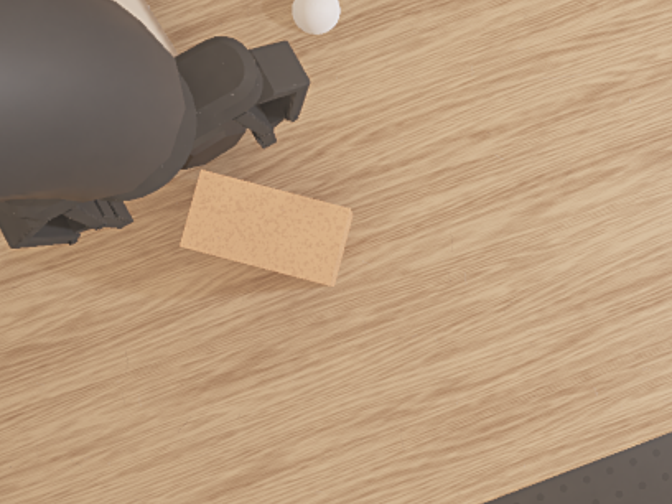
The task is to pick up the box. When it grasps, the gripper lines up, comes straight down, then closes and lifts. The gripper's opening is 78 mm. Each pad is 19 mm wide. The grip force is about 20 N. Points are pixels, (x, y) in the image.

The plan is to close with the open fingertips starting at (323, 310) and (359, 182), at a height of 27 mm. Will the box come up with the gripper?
Yes
